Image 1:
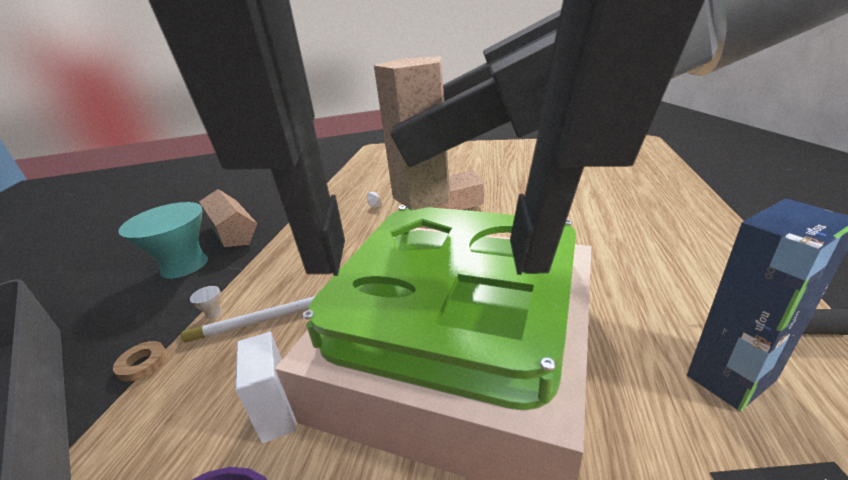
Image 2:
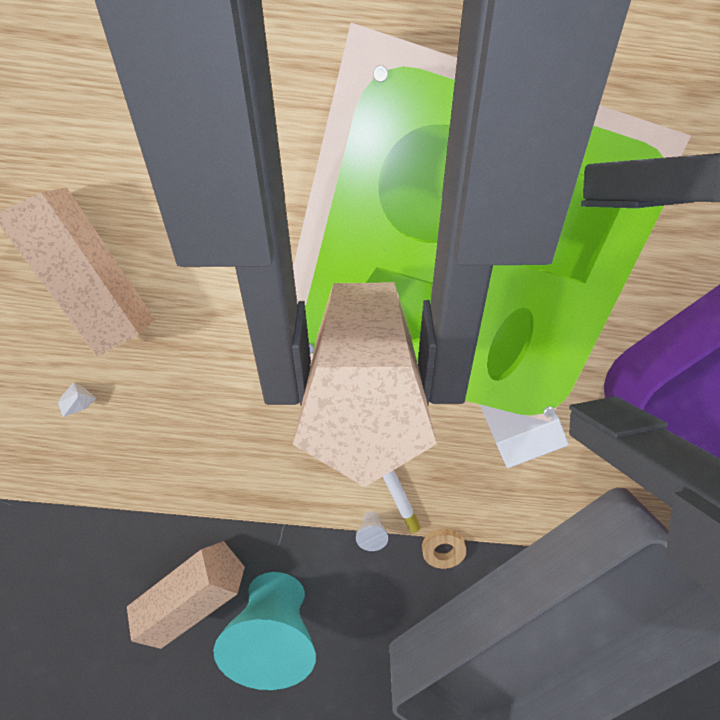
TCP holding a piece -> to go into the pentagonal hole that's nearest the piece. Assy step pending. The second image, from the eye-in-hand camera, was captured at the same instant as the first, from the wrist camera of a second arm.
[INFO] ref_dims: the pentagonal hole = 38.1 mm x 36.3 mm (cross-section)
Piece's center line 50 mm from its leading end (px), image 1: x=415, y=114
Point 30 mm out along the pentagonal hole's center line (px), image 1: x=415, y=190
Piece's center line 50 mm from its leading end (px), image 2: x=364, y=378
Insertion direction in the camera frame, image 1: [0.09, 0.85, 0.51]
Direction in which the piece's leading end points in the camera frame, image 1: [0.09, 0.85, 0.51]
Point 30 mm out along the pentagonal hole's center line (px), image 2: x=397, y=339
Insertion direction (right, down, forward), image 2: [0.01, -0.40, 0.92]
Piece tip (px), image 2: x=364, y=322
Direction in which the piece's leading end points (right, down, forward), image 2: [0.01, -0.40, 0.92]
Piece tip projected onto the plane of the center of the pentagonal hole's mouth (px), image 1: x=426, y=224
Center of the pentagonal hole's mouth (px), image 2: x=393, y=313
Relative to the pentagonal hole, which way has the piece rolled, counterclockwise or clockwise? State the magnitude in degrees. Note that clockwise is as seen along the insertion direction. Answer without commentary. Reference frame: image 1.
Counterclockwise, 16°
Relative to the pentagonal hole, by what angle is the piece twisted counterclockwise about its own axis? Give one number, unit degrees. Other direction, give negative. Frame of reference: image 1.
16
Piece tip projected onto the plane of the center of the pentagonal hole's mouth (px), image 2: x=364, y=306
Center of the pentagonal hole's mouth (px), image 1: x=420, y=234
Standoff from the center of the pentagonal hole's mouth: 19.9 mm
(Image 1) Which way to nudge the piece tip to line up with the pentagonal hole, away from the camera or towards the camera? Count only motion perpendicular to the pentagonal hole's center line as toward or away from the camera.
Towards
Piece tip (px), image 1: x=423, y=196
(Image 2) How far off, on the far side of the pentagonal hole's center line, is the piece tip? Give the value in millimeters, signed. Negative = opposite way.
-4.1
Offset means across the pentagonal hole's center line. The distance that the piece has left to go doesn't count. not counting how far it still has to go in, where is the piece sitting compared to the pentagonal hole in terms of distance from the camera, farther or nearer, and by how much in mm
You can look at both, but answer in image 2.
nearer, 4.1 mm
